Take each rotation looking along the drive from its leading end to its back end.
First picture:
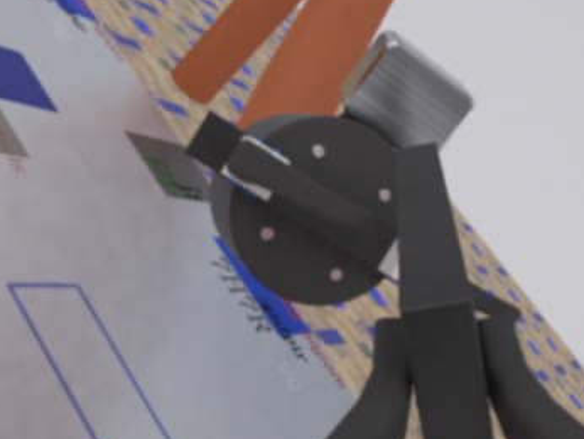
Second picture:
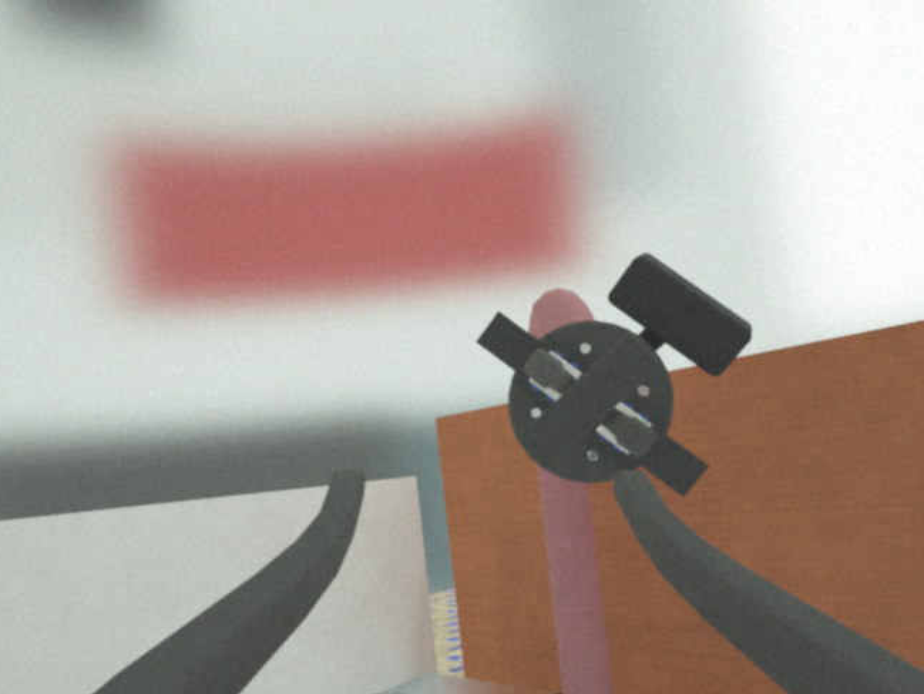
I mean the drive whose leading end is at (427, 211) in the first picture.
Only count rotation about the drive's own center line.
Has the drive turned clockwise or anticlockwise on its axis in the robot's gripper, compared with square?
clockwise
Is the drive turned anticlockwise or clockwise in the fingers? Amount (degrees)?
clockwise, 10°
